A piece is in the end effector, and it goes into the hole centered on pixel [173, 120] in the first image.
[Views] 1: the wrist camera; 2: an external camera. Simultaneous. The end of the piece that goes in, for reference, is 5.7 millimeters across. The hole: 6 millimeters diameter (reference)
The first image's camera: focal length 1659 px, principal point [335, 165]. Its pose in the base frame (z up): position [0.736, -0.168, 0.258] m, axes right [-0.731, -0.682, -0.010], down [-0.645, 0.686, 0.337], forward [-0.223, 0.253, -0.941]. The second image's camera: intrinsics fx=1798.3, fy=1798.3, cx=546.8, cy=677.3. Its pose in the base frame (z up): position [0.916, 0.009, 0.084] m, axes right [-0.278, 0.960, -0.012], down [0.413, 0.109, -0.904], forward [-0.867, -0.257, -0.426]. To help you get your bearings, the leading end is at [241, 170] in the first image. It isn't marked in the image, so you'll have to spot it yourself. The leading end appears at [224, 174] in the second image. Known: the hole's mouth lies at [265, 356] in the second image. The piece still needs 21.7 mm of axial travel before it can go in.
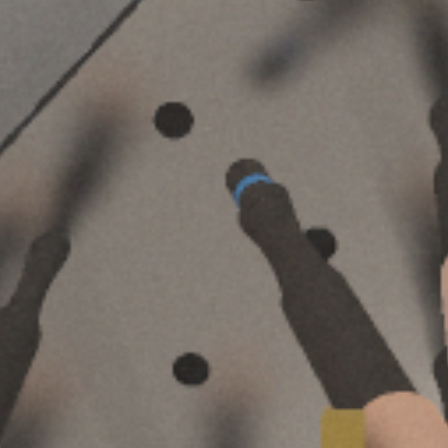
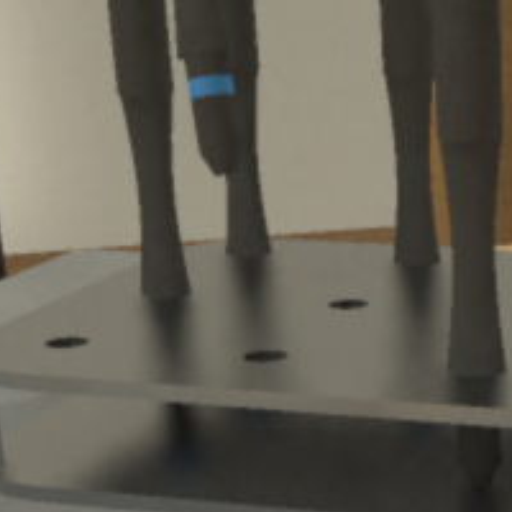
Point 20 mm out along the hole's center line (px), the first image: [159, 165]
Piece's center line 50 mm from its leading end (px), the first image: [328, 319]
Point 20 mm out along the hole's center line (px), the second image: [252, 202]
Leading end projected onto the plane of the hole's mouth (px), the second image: [238, 336]
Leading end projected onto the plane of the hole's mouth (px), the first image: [250, 121]

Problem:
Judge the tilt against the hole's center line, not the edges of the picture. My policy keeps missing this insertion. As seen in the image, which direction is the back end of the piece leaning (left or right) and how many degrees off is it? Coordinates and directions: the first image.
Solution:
Right, 14.0 degrees

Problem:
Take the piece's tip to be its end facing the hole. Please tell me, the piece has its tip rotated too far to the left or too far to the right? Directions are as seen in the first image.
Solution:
Too far to the left.

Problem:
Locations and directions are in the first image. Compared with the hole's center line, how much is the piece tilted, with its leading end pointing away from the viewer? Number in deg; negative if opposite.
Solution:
4.0

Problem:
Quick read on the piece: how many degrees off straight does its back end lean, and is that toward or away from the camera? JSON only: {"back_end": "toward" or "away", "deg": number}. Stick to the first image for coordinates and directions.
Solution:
{"back_end": "toward", "deg": 4.0}

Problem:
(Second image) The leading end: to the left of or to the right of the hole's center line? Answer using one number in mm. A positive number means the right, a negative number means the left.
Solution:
-3.3

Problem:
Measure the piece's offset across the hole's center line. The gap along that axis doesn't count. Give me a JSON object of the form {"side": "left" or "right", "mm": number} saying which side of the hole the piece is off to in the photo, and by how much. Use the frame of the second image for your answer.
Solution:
{"side": "left", "mm": 3.3}
